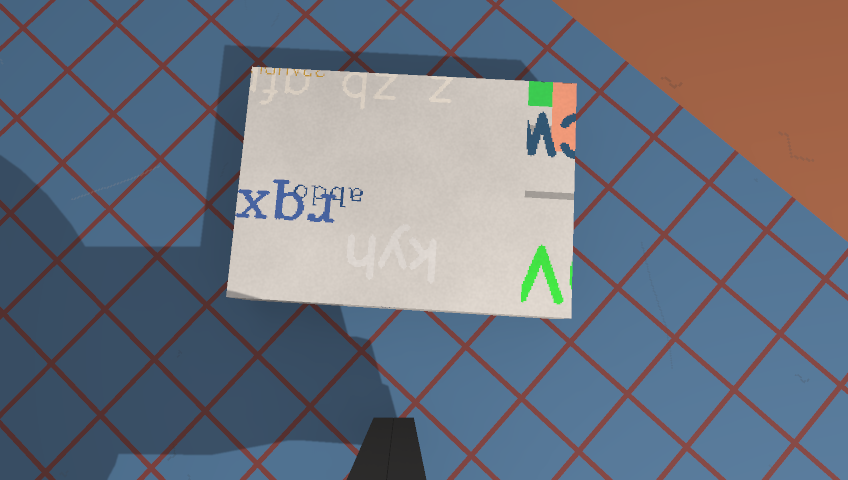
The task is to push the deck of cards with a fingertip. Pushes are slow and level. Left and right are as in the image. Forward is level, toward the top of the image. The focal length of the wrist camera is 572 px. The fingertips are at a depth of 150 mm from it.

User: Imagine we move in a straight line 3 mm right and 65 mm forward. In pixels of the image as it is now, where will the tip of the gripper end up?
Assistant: [406, 190]

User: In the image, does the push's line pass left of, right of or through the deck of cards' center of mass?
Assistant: Through it

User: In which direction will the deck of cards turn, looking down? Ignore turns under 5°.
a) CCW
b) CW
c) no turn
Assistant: c
